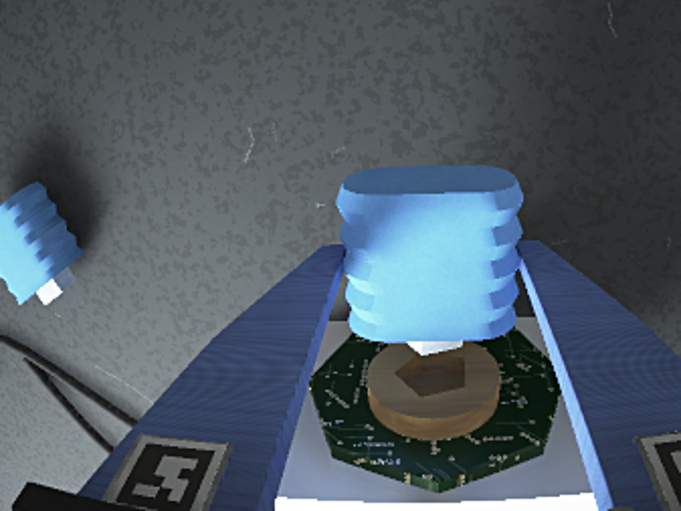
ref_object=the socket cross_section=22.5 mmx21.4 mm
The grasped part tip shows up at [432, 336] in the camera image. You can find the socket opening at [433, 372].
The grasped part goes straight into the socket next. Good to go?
Yes. It's lined up and straight, so push it straight in.
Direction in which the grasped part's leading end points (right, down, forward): [0.04, 0.90, 0.44]
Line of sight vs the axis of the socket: 51°
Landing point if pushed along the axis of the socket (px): [433, 372]
